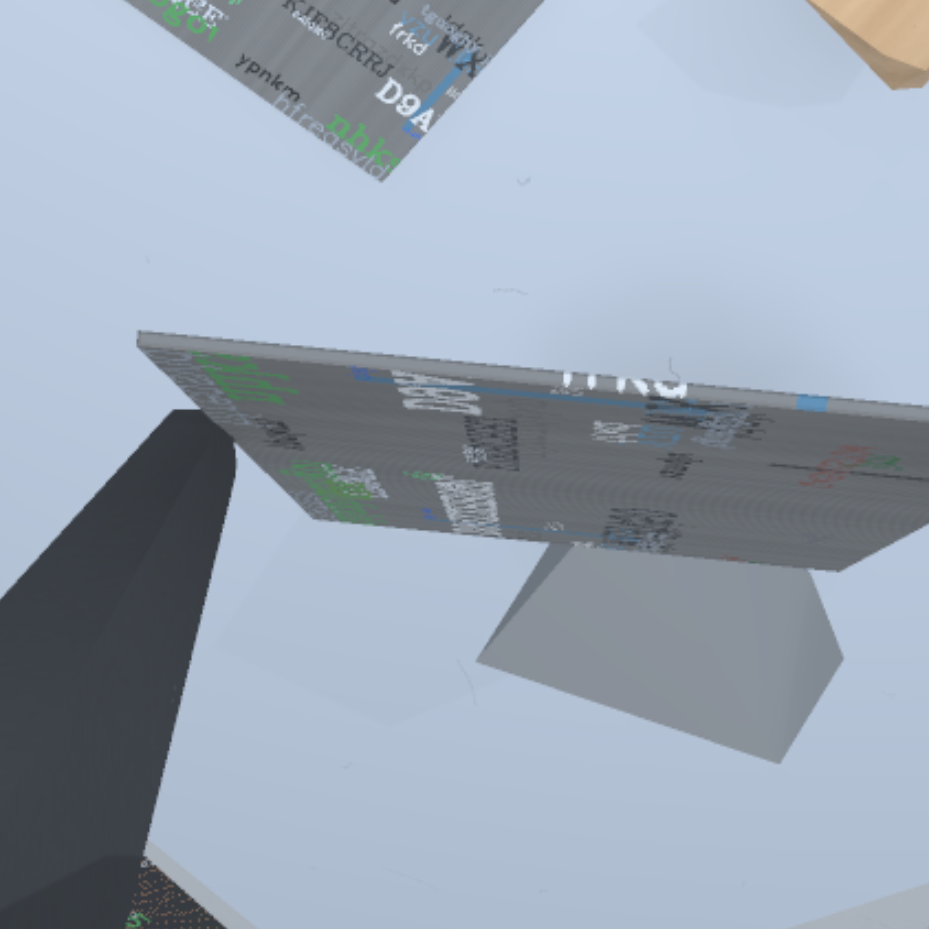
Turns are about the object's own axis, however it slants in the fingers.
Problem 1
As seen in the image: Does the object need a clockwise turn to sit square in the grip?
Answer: no
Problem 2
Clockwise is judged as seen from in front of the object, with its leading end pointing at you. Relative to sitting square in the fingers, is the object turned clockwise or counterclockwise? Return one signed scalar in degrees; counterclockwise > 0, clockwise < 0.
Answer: 5.2
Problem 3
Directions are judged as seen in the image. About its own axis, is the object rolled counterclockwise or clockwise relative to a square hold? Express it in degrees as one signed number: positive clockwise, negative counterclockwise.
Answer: 5.2
